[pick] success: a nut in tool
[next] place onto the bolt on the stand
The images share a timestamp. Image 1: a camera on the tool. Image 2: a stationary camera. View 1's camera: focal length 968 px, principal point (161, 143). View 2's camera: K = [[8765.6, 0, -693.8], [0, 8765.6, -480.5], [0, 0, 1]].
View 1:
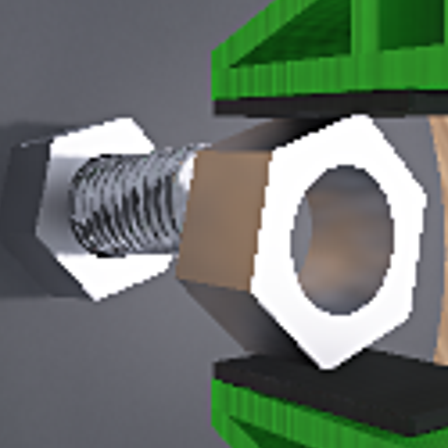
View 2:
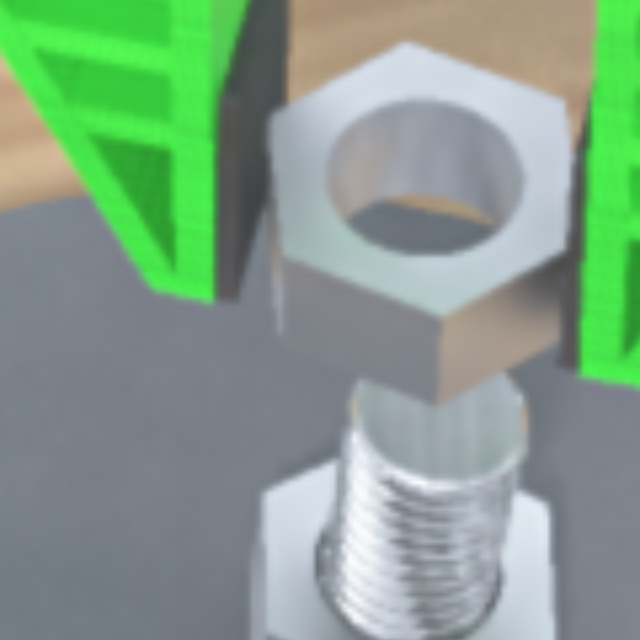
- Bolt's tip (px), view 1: (217, 199)
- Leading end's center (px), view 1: (262, 231)
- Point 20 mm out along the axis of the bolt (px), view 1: (405, 185)
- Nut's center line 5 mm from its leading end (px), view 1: (309, 236)
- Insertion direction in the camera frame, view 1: [-0.61, 0.09, 0.79]
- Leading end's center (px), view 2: (420, 272)
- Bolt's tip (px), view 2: (440, 413)
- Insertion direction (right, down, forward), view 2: [-0.01, 0.63, 0.78]
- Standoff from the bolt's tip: 8.4 mm
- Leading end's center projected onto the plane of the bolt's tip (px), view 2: (402, 359)
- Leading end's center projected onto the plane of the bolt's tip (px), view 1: (193, 233)
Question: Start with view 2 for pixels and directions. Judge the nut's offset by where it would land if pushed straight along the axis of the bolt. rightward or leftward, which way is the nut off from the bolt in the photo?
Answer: leftward
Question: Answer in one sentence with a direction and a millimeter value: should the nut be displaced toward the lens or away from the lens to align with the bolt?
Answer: It should be displaced 3.0 mm toward the lens.
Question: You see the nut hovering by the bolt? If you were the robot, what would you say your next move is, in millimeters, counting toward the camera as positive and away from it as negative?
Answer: +3.0 mm
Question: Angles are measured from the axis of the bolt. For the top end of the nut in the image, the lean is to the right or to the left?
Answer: left
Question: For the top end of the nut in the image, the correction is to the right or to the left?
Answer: right
